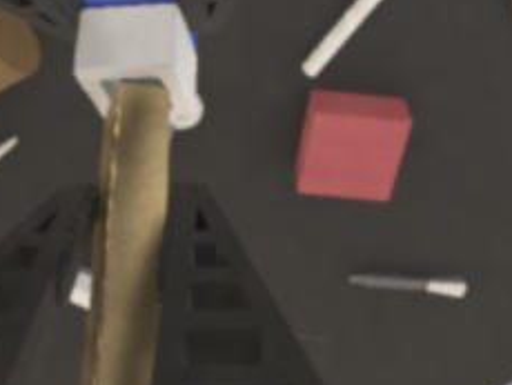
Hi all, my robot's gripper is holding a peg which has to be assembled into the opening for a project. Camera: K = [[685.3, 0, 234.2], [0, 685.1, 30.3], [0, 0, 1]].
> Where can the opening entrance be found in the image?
(137, 95)
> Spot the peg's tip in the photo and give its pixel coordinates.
(137, 98)
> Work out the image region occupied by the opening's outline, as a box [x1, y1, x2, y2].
[97, 76, 174, 112]
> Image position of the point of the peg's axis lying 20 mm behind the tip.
(130, 213)
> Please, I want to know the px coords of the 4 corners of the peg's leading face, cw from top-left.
(122, 79), (166, 86), (151, 115), (109, 110)
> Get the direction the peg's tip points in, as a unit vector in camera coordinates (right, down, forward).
[-0.03, -0.82, 0.57]
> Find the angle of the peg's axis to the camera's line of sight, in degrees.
60.7
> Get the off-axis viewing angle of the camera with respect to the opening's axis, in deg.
65.4
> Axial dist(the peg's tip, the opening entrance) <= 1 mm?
Yes
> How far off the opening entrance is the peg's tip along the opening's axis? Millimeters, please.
0.7 mm
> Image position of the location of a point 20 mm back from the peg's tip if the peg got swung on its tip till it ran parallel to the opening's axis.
(129, 217)
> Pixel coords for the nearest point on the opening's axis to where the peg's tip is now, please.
(137, 99)
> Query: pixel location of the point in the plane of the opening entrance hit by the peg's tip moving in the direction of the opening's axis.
(137, 95)
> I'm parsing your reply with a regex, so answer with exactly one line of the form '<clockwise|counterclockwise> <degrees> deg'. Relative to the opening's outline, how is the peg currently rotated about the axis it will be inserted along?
clockwise 24.8 deg
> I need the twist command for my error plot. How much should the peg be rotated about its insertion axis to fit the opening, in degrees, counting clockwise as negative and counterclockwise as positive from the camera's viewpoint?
24.8°
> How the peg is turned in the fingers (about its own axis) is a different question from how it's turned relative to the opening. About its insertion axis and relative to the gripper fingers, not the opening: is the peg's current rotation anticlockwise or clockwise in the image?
clockwise
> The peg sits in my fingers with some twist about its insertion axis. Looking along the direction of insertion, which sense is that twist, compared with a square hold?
Clockwise
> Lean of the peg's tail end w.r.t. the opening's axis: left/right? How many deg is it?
0.2° right
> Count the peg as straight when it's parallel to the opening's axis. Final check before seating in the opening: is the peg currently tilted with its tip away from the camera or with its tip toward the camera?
It is tilted with its tip 5.0° away from the camera.
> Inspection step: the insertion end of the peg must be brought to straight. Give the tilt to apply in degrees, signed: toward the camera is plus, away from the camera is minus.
5.0°
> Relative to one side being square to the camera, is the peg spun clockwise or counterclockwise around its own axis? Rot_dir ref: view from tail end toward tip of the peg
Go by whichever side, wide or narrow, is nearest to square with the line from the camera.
Clockwise
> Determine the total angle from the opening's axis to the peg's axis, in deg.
5.0
